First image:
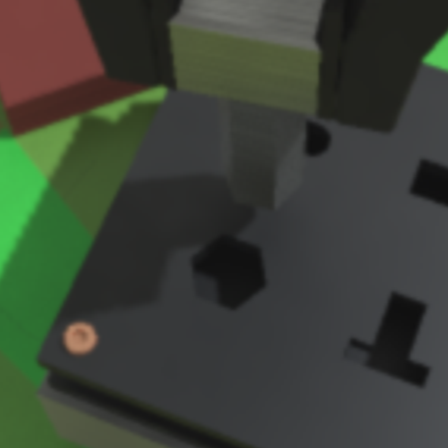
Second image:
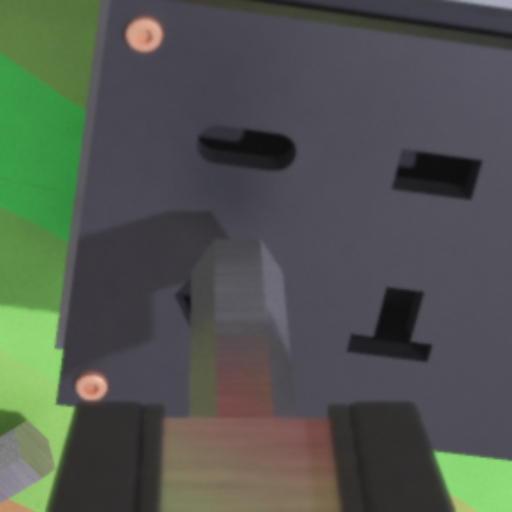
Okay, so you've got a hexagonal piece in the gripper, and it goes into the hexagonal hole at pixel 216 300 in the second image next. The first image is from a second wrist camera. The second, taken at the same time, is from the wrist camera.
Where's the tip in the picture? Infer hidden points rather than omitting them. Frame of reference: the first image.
x=262, y=174
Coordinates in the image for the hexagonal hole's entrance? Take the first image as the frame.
x=228, y=271
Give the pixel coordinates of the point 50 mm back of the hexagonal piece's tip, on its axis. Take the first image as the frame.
x=261, y=17
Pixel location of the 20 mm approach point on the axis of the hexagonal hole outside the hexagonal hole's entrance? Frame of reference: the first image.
x=225, y=225
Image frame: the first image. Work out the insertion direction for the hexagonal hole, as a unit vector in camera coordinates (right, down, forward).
[0.01, 0.51, 0.86]
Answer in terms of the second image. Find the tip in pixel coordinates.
x=236, y=272
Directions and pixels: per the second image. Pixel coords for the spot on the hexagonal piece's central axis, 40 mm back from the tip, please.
x=244, y=460
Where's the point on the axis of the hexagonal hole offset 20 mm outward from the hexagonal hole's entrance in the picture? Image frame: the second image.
x=217, y=380
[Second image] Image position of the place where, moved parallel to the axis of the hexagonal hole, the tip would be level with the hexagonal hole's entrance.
x=235, y=229
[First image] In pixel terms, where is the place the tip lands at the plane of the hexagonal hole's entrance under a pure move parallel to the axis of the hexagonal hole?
x=262, y=202
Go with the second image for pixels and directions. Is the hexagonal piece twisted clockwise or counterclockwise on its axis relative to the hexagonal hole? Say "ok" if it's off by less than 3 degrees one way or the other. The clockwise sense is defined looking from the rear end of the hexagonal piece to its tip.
counterclockwise
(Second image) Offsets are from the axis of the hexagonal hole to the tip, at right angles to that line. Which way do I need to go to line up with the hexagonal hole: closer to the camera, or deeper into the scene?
Deeper into the scene.
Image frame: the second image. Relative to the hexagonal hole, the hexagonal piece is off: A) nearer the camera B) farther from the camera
A
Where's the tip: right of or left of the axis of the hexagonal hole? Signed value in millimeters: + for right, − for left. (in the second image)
3
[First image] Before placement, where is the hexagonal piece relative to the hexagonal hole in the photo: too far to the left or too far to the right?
It's too far to the right.
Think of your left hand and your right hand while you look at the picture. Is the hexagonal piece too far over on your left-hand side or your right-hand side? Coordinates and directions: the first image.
It's too far over on the right-hand side.
